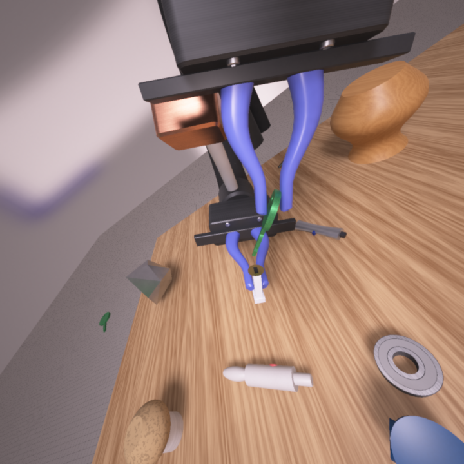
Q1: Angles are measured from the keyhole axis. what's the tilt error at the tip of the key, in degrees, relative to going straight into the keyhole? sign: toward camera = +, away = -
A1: +2°
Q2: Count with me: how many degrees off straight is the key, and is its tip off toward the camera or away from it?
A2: 2 degrees, toward the camera.
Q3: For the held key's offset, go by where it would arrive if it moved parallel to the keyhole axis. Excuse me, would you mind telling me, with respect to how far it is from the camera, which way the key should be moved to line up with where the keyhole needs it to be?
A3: Nearer the camera
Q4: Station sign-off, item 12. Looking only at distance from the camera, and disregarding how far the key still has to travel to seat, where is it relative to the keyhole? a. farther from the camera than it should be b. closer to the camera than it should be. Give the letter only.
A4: a
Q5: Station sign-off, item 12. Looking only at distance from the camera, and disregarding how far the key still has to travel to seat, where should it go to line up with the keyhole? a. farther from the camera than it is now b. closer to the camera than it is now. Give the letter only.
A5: b
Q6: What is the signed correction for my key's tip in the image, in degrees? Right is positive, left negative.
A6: 22°
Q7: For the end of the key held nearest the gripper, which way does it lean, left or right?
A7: right
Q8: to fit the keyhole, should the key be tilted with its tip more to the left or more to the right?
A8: right
